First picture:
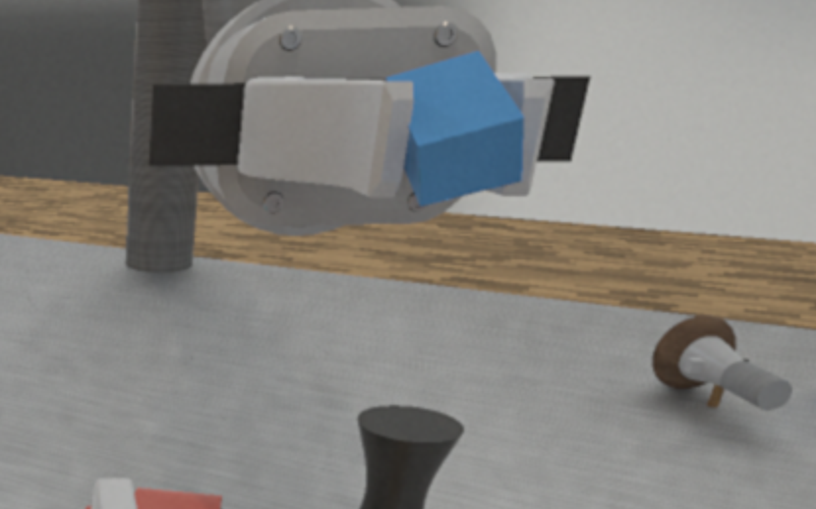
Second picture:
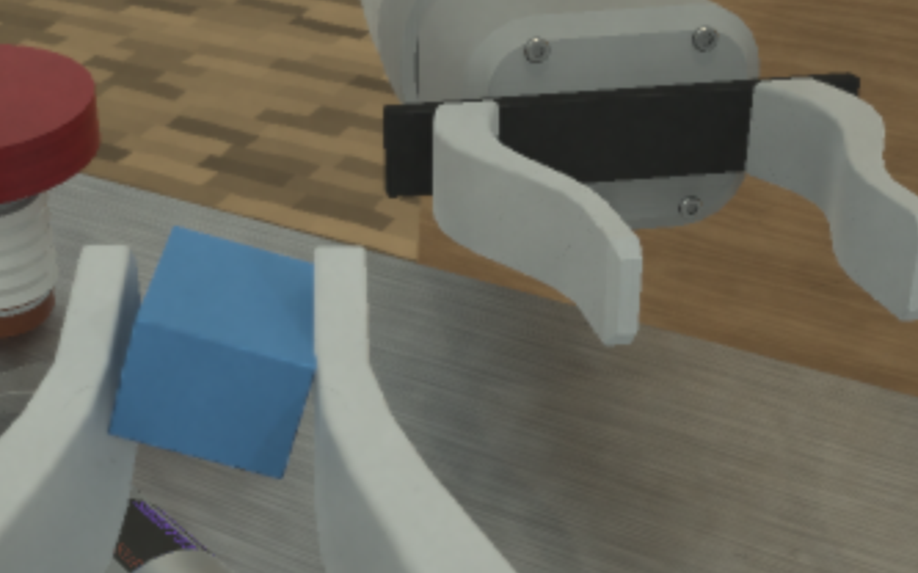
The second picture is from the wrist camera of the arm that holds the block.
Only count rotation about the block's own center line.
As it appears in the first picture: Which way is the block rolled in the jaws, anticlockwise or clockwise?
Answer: Anticlockwise
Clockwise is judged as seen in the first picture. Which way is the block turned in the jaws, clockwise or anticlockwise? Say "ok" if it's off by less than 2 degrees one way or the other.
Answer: Anticlockwise
